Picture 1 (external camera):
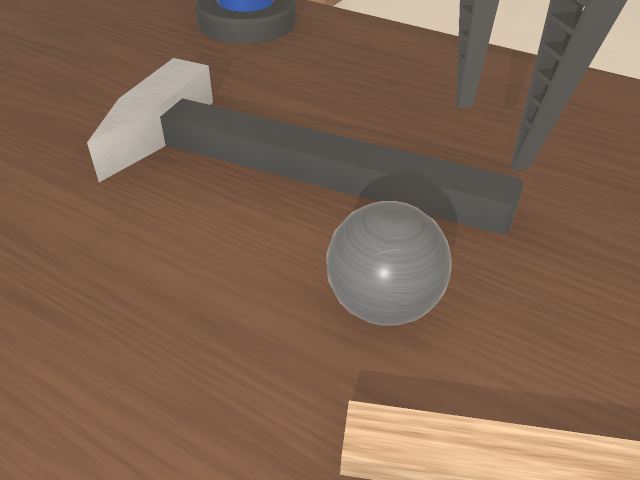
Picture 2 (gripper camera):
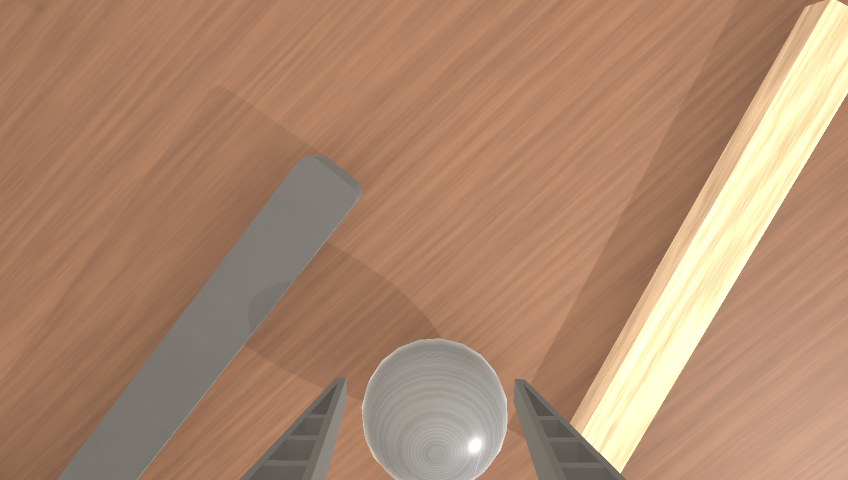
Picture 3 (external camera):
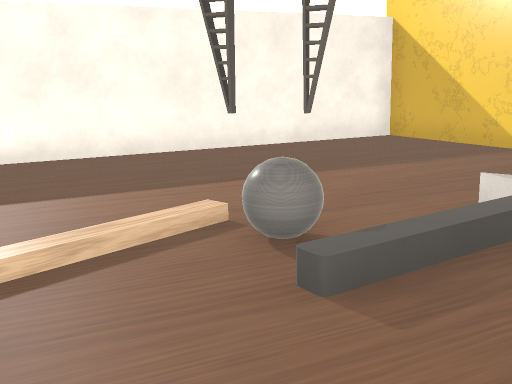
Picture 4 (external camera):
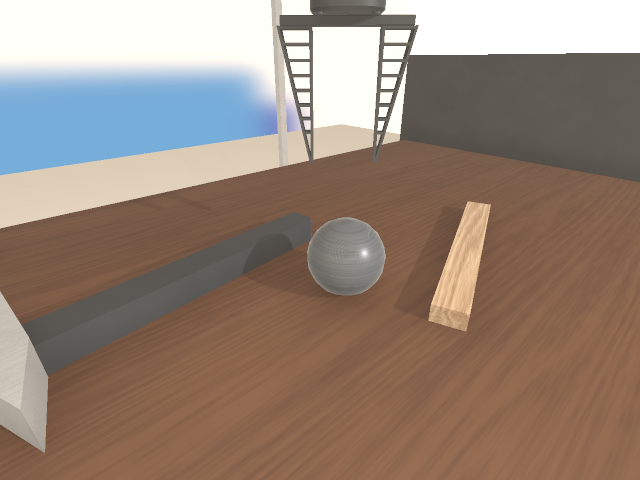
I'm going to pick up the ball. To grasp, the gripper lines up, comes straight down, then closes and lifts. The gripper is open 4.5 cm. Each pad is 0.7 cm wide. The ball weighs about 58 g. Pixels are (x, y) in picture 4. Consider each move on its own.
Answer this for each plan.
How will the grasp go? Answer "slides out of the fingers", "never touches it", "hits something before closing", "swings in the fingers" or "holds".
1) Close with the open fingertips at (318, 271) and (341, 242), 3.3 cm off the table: hits something before closing
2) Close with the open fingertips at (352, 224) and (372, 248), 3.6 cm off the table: hits something before closing
